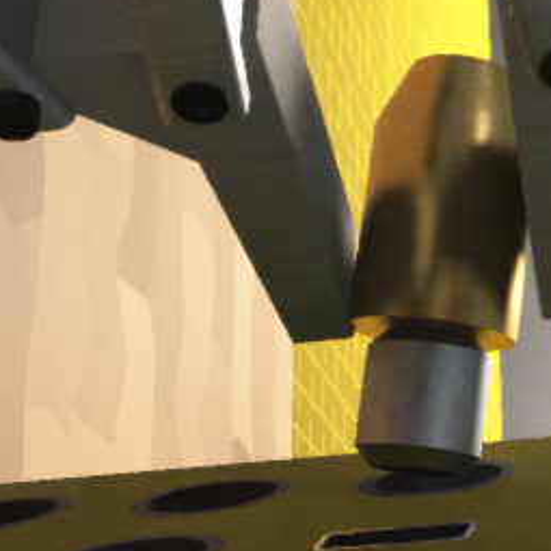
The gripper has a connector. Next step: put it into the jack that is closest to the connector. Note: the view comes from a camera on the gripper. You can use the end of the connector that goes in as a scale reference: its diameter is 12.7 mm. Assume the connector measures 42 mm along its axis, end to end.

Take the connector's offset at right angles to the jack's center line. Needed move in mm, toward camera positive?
-4 mm
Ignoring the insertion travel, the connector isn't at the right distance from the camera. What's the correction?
Move it farther from the camera.
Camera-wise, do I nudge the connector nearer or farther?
farther
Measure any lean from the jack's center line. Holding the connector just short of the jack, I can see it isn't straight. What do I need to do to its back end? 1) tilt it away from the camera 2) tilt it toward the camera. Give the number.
2
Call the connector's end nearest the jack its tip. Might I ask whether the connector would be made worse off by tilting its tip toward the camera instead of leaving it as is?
Yes
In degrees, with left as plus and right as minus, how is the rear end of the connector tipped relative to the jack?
-13°
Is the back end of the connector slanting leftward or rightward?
It slants rightward.
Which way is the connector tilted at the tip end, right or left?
Left
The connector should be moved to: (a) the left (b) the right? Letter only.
b
